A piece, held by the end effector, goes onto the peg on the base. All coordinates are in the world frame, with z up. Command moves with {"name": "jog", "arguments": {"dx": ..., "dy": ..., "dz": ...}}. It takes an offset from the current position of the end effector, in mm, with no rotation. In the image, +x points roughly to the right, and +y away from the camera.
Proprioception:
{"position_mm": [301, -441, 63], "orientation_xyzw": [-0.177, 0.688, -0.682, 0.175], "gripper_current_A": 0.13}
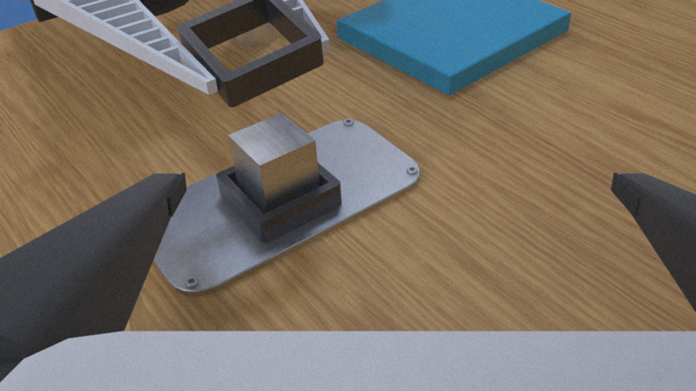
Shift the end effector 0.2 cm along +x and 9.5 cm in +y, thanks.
{"name": "jog", "arguments": {"dx": 2, "dy": 95, "dz": 0}}
